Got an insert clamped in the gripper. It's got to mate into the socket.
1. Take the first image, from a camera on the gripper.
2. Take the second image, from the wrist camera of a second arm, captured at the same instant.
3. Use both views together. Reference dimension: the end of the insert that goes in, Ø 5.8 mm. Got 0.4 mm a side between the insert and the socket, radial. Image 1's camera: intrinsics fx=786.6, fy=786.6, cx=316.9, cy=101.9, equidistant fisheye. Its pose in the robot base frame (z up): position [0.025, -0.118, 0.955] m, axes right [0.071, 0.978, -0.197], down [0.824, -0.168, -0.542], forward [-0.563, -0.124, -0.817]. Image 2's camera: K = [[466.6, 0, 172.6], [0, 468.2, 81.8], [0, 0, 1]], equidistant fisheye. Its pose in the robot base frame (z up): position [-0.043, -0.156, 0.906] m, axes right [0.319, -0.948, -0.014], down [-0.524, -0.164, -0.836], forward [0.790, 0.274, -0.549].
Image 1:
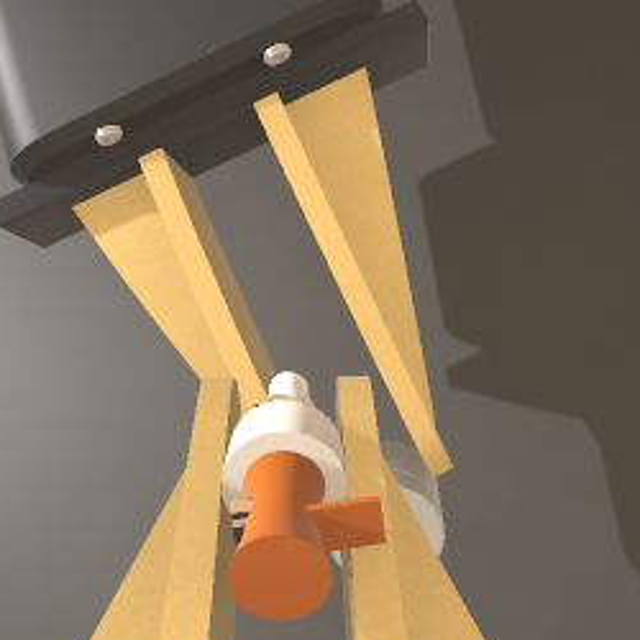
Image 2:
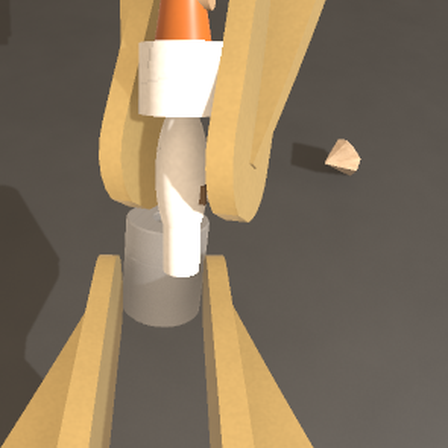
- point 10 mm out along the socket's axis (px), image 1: [386, 566]
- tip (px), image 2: [181, 270]
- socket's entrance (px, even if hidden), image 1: [386, 538]
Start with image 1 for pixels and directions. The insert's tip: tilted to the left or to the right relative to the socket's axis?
left
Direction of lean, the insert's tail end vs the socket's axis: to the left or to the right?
right
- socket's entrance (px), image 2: [168, 217]
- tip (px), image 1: [289, 389]
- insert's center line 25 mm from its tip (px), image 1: [286, 451]
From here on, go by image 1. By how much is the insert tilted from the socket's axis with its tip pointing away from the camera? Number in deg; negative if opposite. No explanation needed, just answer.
-1.7
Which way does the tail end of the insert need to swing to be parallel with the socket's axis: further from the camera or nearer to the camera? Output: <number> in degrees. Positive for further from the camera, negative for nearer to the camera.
-1.7
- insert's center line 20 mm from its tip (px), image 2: [182, 148]
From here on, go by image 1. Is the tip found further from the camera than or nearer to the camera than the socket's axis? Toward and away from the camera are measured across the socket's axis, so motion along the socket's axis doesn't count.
nearer
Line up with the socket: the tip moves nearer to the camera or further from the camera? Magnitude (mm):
further, 23.4 mm
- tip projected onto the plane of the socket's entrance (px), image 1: [291, 384]
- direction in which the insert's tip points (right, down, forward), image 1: [-0.02, 0.06, 1.00]
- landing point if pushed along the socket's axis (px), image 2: [179, 286]
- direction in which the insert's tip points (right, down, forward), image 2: [-0.01, 1.00, 0.02]
